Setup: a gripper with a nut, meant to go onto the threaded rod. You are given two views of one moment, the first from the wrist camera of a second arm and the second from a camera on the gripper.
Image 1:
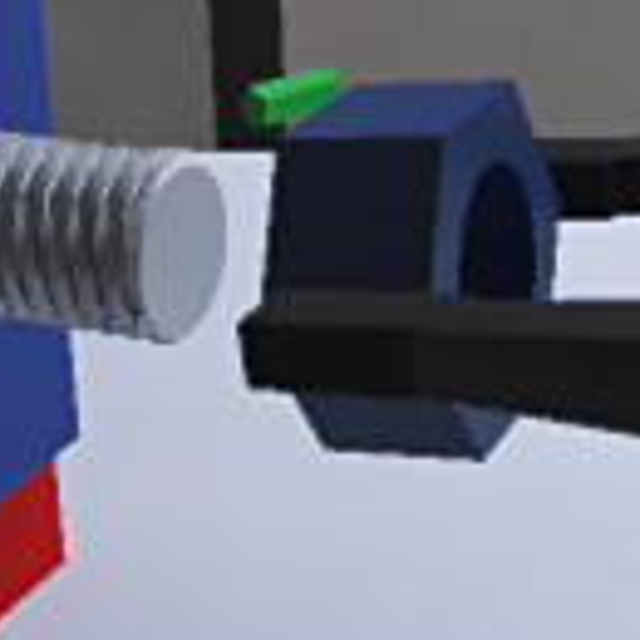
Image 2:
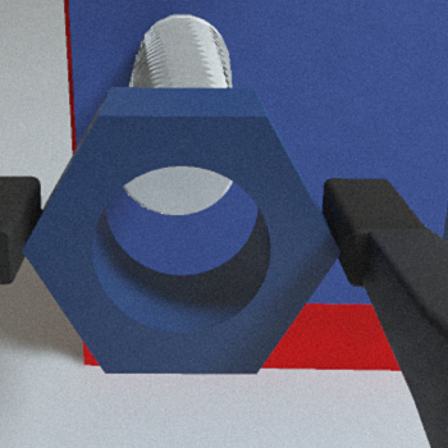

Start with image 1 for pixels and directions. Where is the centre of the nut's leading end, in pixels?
[338, 265]

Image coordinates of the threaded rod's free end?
[185, 251]

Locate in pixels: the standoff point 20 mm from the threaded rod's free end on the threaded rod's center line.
[332, 273]

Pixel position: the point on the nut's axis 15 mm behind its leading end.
[455, 267]

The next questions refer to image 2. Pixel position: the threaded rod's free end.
[175, 160]

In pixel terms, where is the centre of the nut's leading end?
[181, 204]

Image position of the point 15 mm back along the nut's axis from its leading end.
[181, 238]

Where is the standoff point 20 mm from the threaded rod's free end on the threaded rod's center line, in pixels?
[172, 207]

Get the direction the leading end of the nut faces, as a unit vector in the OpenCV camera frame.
[0.01, -0.32, 0.95]

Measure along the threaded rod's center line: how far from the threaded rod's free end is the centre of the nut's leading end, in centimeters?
2.0 cm

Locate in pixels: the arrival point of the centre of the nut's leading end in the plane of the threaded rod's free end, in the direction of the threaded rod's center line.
[184, 157]

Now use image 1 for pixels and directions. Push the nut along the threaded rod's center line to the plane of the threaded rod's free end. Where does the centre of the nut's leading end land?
[191, 243]

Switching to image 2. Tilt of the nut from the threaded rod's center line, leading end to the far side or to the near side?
far side

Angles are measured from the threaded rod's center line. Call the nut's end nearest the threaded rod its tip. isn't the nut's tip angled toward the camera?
no

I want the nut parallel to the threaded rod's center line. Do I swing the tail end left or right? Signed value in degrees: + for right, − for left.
-1

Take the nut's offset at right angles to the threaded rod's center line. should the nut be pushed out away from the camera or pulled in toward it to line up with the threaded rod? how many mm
pushed out away from the camera, 1 mm

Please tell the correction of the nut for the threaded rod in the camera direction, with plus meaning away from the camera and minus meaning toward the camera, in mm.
+1 mm

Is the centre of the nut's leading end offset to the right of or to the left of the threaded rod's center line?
right

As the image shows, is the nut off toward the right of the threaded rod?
Yes

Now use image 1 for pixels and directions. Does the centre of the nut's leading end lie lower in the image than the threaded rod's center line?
no

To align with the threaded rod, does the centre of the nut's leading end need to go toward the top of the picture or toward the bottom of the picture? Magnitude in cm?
0.1 cm down
